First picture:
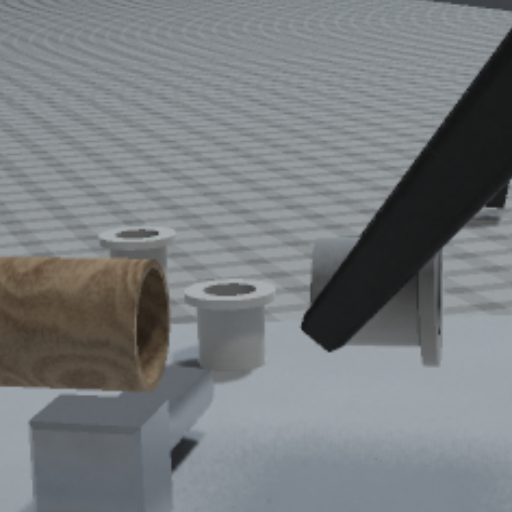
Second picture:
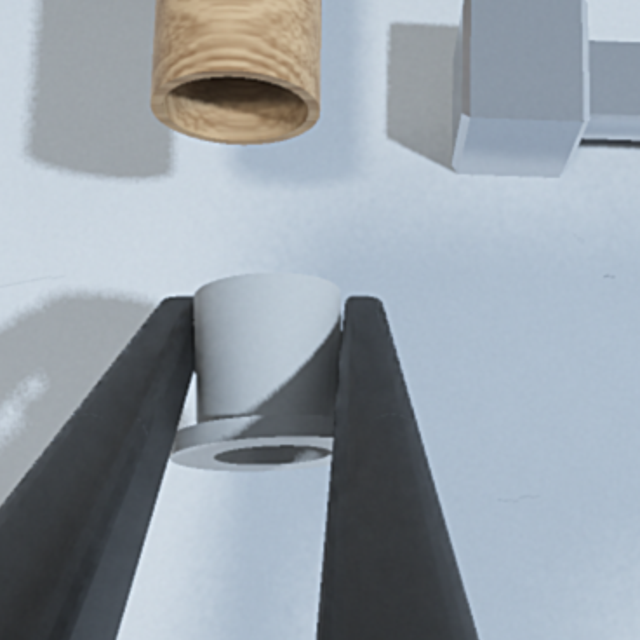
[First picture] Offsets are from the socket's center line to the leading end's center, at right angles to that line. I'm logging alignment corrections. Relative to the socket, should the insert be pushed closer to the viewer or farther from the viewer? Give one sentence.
It should be pushed closer to the viewer.
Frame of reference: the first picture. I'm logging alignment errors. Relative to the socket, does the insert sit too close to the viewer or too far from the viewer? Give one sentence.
It sits too far from the viewer.
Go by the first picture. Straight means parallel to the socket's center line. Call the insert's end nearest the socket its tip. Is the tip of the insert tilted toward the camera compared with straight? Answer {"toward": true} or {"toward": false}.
{"toward": true}
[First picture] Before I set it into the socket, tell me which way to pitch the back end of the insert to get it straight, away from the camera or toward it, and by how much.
Toward the camera by 3.2°
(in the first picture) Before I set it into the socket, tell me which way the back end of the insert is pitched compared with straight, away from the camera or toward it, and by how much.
Away from the camera by 3.2°
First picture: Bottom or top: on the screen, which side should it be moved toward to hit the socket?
bottom
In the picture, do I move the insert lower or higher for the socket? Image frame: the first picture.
Move it lower in the picture.
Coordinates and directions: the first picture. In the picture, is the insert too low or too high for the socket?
It's too high in the picture.
